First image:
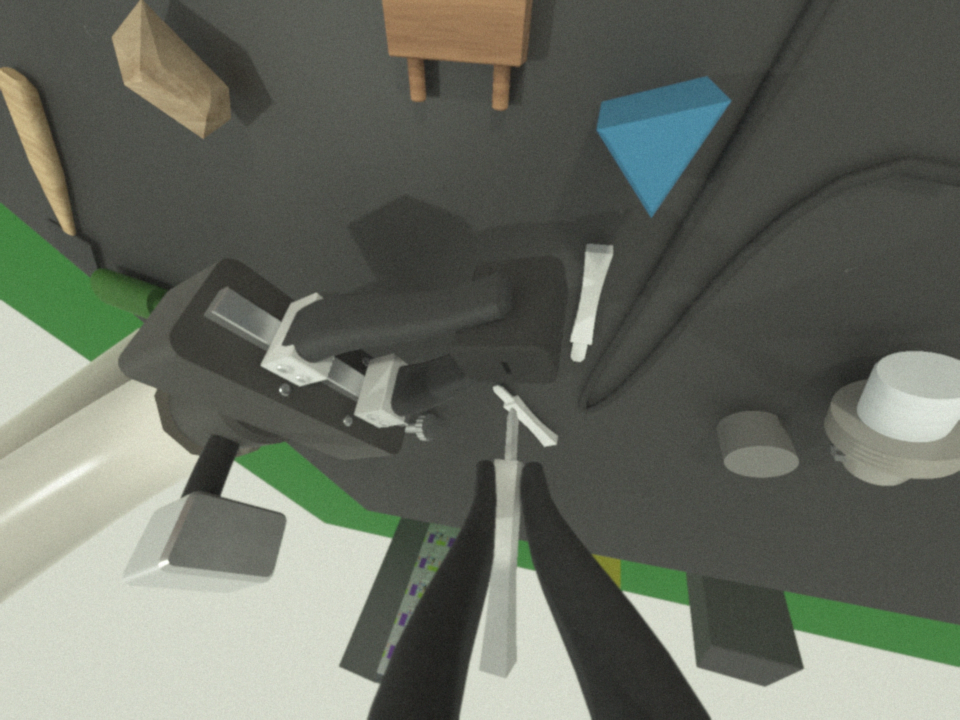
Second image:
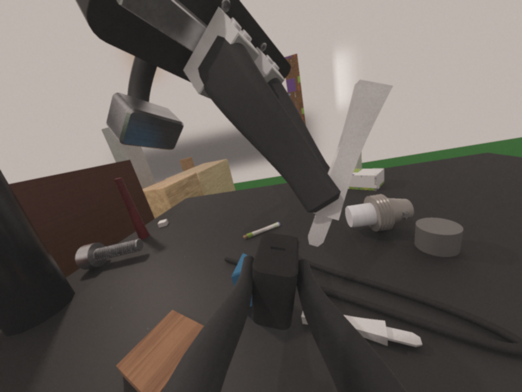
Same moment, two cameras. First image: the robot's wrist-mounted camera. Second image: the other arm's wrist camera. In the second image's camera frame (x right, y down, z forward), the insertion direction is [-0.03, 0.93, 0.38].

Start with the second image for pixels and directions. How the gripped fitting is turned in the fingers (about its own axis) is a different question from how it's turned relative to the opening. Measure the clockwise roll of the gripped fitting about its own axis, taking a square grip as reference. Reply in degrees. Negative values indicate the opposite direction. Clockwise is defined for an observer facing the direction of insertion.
-20
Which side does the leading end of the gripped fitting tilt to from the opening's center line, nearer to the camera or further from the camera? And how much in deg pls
nearer, 4°
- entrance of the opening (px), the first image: [506, 368]
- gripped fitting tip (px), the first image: [513, 409]
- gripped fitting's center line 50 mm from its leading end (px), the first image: [504, 567]
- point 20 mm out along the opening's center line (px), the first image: [494, 425]
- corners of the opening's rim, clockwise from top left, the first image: [500, 361], [506, 361], [512, 374], [506, 374]
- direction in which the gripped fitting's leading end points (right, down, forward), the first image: [0.09, -0.93, 0.36]
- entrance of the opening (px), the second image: [277, 248]
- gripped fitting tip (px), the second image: [313, 244]
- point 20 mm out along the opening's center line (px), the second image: [280, 216]
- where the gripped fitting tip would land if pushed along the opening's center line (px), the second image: [311, 254]
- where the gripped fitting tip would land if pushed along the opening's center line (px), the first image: [516, 393]
